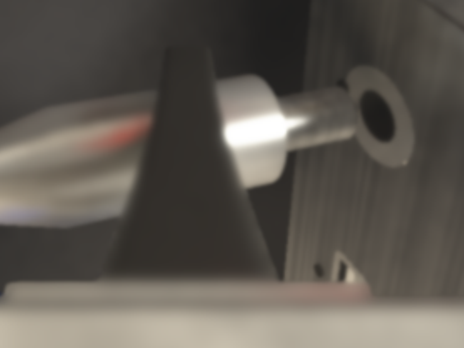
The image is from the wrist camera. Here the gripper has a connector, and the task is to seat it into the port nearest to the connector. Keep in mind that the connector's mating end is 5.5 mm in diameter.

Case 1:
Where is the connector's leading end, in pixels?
(347, 111)

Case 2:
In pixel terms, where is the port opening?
(377, 116)

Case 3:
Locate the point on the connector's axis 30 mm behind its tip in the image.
(77, 162)

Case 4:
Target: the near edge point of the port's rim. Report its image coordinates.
(392, 110)

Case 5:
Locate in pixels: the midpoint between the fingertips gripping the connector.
(187, 110)

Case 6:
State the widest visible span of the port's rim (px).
57 px

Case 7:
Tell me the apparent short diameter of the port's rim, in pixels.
31 px

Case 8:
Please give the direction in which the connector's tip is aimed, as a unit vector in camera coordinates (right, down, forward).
[0.90, -0.11, 0.41]

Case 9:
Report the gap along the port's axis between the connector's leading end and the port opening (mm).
4.3 mm

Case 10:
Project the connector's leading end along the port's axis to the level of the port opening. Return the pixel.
(379, 99)

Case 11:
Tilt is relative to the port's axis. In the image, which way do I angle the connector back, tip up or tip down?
Tip up

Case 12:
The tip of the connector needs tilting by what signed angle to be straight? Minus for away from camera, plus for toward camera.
+3°

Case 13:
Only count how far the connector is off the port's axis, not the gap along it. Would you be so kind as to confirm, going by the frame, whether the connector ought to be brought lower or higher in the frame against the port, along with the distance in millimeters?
Lower, 1.6 mm

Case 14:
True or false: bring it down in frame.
True

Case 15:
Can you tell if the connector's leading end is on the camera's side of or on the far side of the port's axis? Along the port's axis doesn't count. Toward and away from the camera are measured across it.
camera's side
